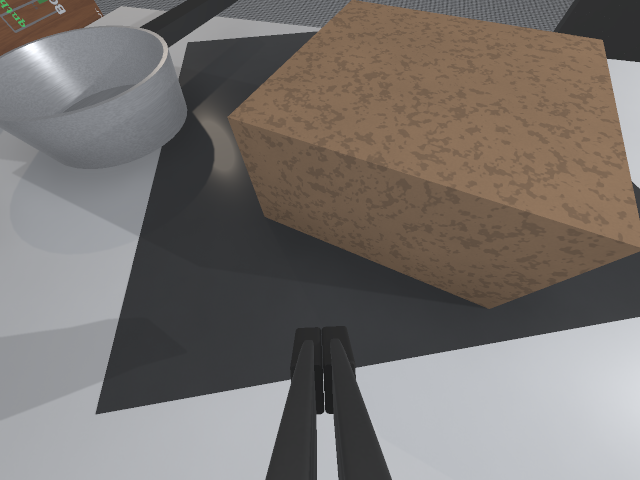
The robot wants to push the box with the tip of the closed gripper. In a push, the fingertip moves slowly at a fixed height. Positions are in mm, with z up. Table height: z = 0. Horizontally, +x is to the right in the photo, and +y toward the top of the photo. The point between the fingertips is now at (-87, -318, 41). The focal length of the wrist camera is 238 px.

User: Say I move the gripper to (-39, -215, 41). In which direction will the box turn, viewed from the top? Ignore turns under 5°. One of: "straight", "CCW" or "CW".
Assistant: straight

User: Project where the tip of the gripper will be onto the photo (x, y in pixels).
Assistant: (402, 155)

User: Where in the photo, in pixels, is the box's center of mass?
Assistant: (413, 138)

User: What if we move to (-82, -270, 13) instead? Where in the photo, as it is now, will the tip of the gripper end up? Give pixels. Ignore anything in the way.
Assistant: (330, 260)
